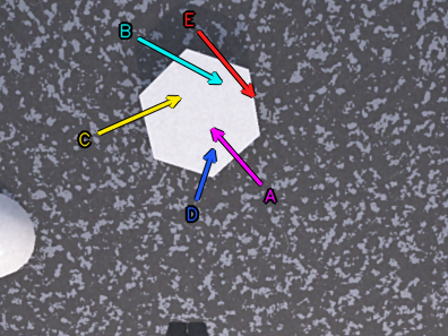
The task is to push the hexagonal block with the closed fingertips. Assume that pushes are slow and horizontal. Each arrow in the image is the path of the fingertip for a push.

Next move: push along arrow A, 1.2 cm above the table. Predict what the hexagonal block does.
It slides along with almost no turn.
